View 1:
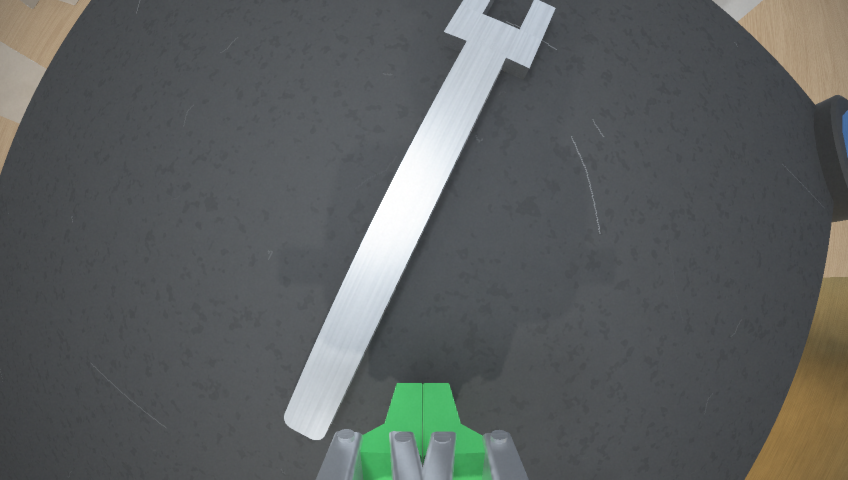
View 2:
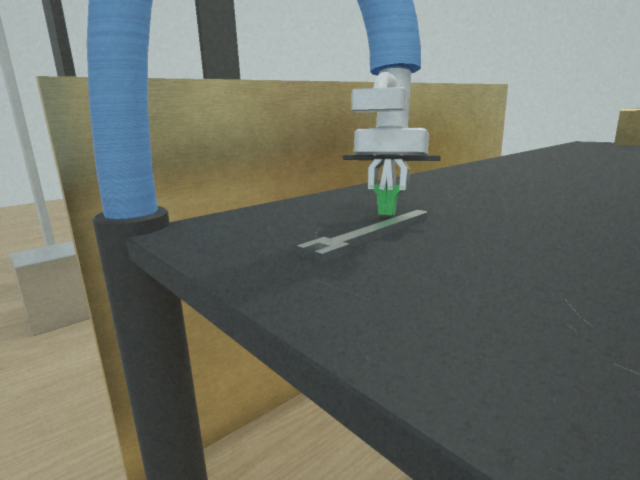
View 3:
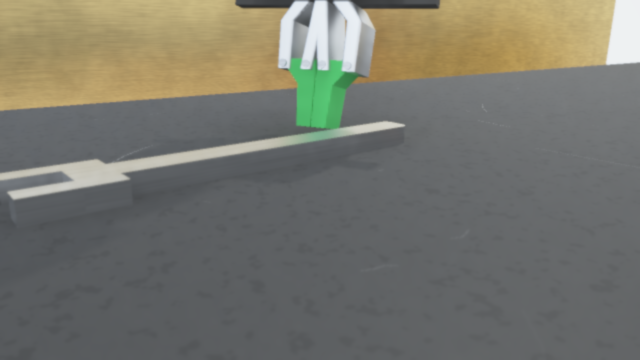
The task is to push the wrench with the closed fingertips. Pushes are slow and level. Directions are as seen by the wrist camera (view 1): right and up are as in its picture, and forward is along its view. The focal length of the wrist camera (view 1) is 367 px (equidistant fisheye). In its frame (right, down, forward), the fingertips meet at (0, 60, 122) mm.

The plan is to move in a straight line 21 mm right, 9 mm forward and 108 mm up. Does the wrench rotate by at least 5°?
No

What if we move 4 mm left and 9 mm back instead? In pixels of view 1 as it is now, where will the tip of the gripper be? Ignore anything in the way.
(411, 419)
